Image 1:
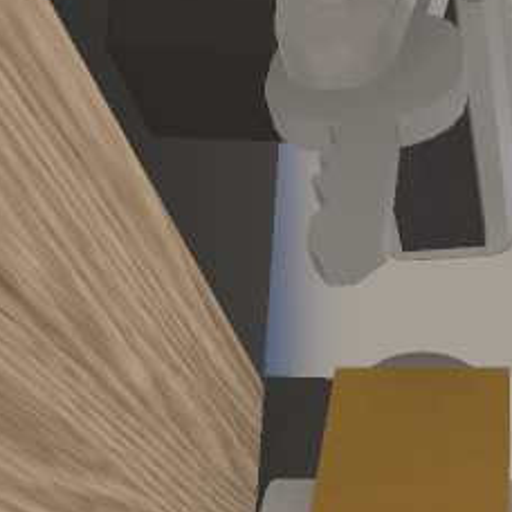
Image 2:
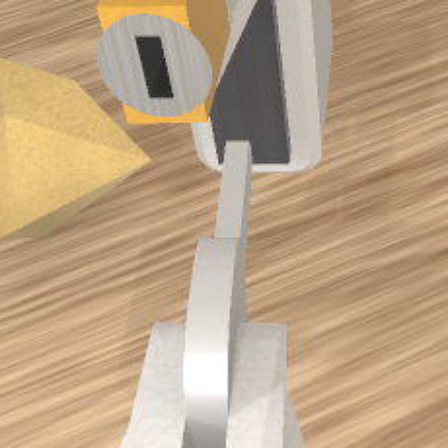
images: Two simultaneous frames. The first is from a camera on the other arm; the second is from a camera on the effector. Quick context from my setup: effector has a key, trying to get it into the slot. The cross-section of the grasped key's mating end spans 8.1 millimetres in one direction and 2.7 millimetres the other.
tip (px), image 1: (338, 274)
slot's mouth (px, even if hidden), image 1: (426, 408)
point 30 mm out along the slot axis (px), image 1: (442, 226)
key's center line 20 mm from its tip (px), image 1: (358, 147)
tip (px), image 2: (240, 153)
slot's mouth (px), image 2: (154, 68)
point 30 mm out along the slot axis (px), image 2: (99, 232)
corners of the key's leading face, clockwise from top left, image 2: (229, 145), (251, 146), (252, 162), (230, 161)
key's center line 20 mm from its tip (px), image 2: (229, 266)
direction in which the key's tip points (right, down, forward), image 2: [-0.02, -0.76, 0.65]
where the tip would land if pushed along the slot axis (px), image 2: (247, 121)
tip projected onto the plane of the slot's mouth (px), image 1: (329, 322)
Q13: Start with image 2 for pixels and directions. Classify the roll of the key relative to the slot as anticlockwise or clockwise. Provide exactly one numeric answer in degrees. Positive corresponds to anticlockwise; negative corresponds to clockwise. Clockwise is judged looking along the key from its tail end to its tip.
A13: -4.7
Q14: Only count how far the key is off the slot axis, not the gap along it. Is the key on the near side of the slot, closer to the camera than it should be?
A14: No
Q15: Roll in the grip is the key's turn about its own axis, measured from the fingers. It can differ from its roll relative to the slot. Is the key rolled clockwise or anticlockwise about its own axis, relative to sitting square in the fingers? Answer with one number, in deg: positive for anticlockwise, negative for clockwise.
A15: 0.0
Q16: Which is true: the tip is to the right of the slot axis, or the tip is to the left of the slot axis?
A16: right
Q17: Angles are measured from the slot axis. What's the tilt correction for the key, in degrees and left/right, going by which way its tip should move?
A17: 3.3° right
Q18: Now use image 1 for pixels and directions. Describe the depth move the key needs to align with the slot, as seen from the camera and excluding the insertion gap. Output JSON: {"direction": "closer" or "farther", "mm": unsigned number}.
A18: {"direction": "farther", "mm": 8.7}
